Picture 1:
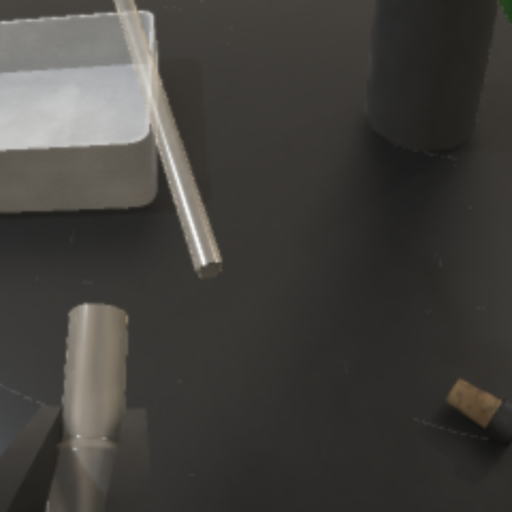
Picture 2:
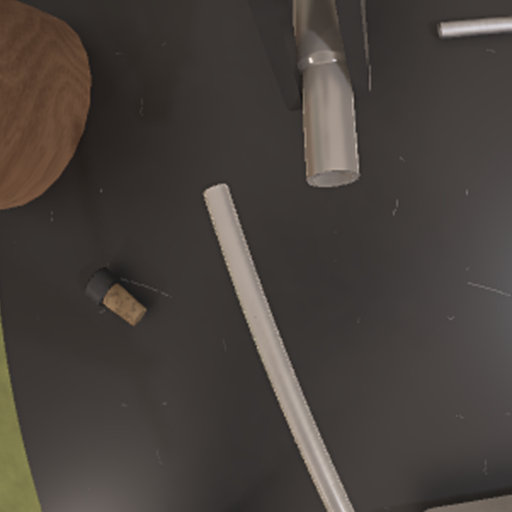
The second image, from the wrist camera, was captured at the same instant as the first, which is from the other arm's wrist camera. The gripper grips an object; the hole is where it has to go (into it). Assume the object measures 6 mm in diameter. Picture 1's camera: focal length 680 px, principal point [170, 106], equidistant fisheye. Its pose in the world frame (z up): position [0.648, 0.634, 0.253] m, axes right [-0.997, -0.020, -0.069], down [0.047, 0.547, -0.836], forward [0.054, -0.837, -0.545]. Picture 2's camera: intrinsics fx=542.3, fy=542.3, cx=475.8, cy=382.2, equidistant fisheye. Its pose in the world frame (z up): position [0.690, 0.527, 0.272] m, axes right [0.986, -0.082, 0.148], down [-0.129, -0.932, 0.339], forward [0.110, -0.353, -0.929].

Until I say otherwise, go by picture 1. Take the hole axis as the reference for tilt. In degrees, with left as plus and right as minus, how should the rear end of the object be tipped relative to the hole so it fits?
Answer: -13°
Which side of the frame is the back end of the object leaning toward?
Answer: Left
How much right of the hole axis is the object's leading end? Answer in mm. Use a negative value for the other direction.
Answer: 25
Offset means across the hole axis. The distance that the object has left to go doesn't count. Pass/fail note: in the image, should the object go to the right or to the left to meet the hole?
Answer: To the left
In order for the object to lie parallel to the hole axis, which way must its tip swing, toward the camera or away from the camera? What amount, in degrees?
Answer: 7° away
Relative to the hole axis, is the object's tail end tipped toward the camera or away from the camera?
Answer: Away
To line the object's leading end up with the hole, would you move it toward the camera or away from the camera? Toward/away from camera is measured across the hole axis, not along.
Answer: Away
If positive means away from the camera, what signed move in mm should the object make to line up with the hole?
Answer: +19 mm
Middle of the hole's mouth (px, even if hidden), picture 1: [98, 315]
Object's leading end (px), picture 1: [210, 270]
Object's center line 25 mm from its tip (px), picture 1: [182, 184]
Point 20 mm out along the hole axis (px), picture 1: [103, 242]
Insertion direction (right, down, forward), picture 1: [0.00, 0.75, -0.66]
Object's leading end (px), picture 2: [215, 189]
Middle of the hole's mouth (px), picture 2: [333, 178]
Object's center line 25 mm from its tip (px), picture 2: [248, 287]
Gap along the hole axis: 3 mm
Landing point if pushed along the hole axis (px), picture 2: [215, 177]
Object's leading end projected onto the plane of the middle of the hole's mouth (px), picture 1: [210, 282]
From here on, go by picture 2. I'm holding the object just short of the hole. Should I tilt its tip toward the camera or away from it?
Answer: Away from the camera.
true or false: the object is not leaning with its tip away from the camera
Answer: true
